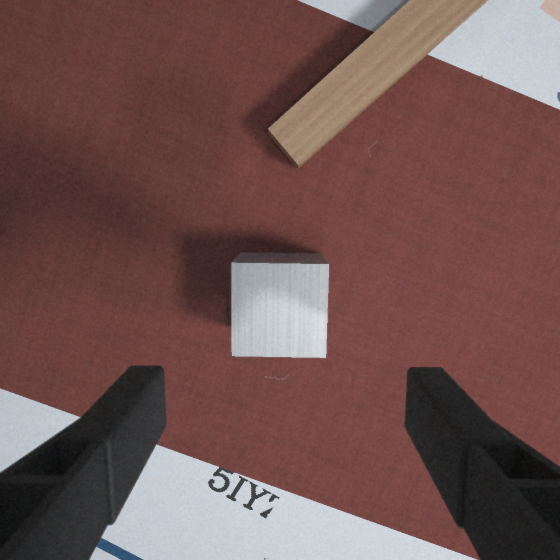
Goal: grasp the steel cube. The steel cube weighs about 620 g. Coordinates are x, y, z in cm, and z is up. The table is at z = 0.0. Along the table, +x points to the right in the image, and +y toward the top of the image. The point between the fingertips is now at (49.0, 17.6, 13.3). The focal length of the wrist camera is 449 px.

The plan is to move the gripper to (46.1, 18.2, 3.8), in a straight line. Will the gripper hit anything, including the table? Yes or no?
Yes

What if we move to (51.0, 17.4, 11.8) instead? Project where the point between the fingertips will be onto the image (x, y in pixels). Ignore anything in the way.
(354, 382)

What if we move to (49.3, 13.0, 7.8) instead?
(293, 449)

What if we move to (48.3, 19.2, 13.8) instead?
(255, 340)

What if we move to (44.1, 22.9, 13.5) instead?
(73, 180)

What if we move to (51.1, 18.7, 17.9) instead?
(427, 460)

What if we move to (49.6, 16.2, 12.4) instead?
(305, 429)

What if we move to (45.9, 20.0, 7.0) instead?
(204, 267)
